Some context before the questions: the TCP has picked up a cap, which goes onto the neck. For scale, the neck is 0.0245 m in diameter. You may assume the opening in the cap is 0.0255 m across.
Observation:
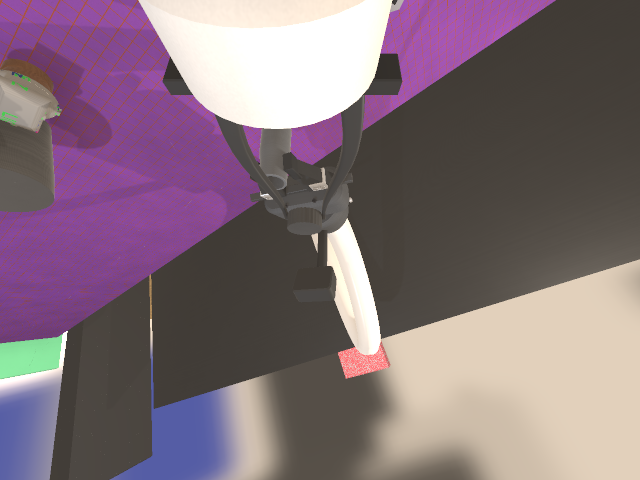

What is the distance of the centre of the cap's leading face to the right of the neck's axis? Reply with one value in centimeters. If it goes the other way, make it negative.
2.94

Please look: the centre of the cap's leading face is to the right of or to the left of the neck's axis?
right

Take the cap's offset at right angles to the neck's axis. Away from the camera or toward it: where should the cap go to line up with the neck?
Toward it

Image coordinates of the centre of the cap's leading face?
[304, 215]

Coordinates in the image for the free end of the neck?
[272, 183]

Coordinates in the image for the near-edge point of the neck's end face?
[272, 175]

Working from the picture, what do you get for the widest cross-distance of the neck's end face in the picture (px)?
28

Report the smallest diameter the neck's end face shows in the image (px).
15

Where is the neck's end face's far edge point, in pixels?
[273, 190]

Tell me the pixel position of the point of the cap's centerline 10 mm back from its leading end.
[304, 225]

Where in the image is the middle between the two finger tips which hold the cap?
[305, 217]

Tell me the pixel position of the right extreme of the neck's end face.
[286, 184]

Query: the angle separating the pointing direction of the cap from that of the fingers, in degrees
90

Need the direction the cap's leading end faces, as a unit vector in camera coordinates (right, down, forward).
[0.00, -0.94, 0.33]

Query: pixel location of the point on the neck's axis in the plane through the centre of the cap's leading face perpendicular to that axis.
[270, 208]

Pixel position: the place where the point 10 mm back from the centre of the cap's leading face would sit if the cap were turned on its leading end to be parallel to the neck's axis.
[304, 225]

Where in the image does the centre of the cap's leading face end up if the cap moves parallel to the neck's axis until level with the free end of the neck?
[305, 191]
